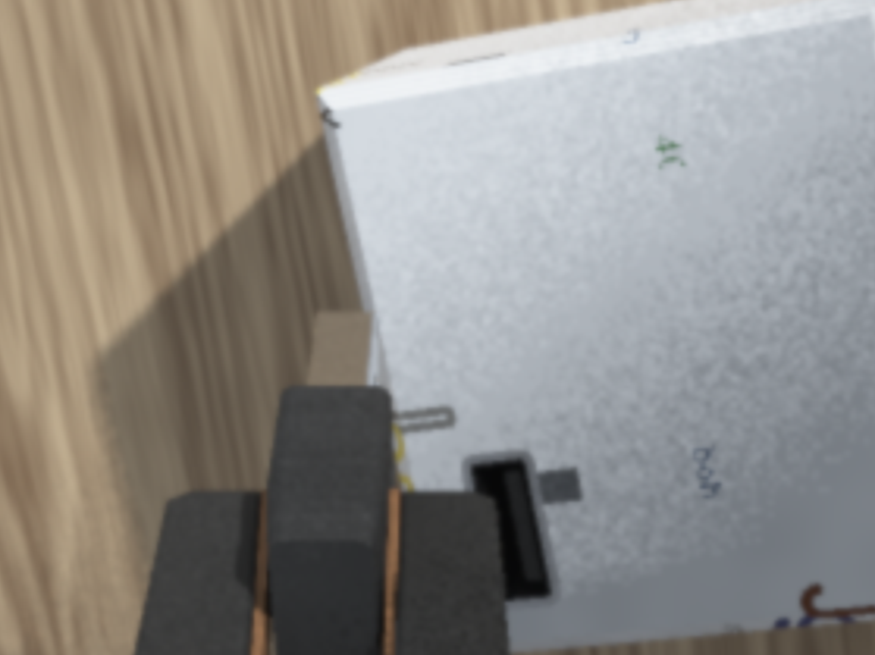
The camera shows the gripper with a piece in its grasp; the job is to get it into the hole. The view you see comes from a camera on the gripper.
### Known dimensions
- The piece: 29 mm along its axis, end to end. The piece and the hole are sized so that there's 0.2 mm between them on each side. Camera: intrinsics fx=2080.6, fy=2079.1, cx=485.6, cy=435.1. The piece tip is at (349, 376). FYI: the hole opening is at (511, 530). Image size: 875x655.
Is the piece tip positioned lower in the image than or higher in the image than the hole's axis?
higher
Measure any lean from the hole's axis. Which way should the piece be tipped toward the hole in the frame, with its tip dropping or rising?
dropping
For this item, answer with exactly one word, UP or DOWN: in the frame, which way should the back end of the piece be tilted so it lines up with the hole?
UP
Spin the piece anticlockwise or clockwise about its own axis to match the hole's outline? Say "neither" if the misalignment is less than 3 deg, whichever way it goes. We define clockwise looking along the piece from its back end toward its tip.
anticlockwise
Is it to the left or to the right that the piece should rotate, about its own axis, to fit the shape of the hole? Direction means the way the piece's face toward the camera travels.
left
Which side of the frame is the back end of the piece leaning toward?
Right
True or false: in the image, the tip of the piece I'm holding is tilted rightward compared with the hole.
False
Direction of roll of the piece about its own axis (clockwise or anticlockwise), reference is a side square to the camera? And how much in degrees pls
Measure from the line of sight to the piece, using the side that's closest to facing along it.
anticlockwise, 7 deg
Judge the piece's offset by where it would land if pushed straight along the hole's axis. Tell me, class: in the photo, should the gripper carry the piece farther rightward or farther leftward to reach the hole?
It should carry it farther rightward.
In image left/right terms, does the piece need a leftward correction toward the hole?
No
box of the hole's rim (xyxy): [468, 457, 553, 602]
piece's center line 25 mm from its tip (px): (328, 576)
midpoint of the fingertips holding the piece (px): (333, 504)
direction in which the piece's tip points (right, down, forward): [0.00, -0.56, 0.83]
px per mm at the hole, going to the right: 11.7
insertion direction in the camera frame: [0.25, -0.30, 0.92]
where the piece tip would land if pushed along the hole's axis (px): (394, 336)
